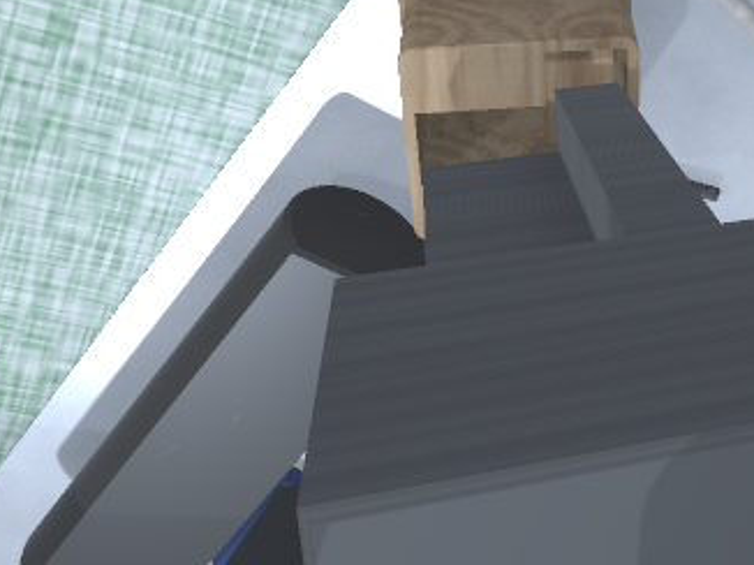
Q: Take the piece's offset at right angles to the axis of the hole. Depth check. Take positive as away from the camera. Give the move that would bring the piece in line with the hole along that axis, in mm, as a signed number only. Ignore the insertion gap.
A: -1.1

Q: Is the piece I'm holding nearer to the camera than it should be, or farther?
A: It's farther than it should be.

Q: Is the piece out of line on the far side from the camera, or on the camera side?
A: On the far side from the camera, 1.1 mm.

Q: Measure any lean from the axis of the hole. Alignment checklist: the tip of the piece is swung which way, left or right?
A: left

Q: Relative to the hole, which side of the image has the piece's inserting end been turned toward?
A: Left

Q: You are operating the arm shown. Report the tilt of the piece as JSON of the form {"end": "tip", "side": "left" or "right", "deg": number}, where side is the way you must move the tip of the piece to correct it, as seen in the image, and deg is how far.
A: {"end": "tip", "side": "right", "deg": 4}

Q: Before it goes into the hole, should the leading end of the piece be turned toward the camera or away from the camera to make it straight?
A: toward
